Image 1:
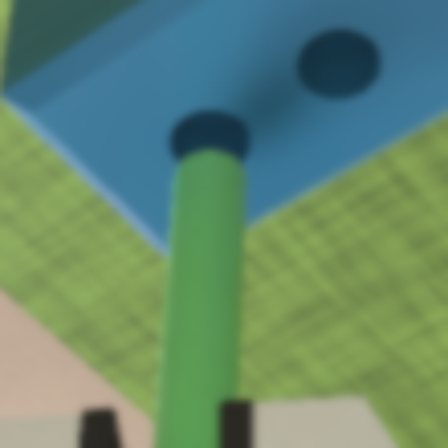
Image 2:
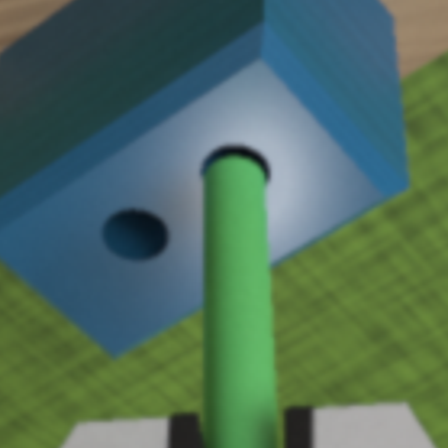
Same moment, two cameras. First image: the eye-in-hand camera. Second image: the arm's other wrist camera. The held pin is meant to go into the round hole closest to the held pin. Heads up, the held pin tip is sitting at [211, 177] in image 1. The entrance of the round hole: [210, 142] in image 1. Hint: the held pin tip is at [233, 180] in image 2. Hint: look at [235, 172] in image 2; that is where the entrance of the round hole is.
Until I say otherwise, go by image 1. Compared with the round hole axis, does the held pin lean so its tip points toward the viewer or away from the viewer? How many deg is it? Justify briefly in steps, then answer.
Tip at [211, 177]
20 mm back along its center line: [198, 376]
If it were straight, that would be at [210, 376]
The difference has a component of 0.7 px away from the viewer
At about 11.0 px/mm, that's 0.7 / 11.0 = 0.1 mm
Its tail end leans asin(0.1 / 20) = 0° that way
So: 0°
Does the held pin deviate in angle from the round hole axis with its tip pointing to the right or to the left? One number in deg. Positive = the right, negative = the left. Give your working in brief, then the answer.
Tip at [211, 177]
20 mm back along its center line: [198, 376]
If it were straight, that would be at [210, 376]
The difference has a component of 12.1 px to the left
At about 15.66 px/mm, that's 12.1 / 15.66 = 0.8 mm
Its tail end leans asin(0.8 / 20) = 2° that way, so its tip points to the right
So: +2
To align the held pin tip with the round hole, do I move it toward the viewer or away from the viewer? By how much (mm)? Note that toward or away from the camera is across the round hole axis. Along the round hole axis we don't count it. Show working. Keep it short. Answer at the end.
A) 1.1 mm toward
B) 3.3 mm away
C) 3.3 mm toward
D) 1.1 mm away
Image 1: tip at [211, 177], round hole at [210, 142]
Image 2: tip at [233, 180], round hole at [235, 172]
Let g be the gap along the axis, d the offset away from image 1's camera, and s the offset to the right in image 1
s ≈ 0.1 mm
In image 1 it looks 2.4 mm out along the axis: 0.62 g + 0.79 d = 2.4
In image 2 it looks 0.7 mm out along the axis: 0.61 g - 0.79 d + 0.04 s = 0.7
Solving: g = 2.5 mm, d = 1.1 mm
So: A
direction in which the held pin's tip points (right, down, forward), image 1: [0.03, -0.73, 0.69]
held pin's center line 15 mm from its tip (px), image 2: [237, 302]
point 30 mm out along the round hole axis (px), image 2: [226, 433]
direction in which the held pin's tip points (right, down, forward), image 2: [-0.05, -0.72, 0.69]
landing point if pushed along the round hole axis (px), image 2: [234, 162]
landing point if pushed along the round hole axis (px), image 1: [211, 155]
